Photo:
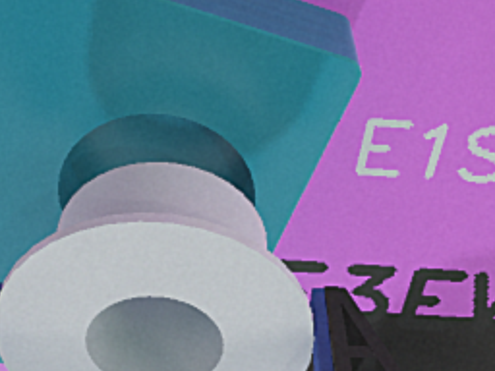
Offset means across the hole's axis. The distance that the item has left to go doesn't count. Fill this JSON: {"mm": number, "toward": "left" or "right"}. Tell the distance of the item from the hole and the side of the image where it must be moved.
{"mm": 1.8, "toward": "left"}

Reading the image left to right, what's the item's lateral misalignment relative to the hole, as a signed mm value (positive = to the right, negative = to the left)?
+1.8 mm

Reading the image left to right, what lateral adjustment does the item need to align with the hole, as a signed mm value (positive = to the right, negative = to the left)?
-1.8 mm
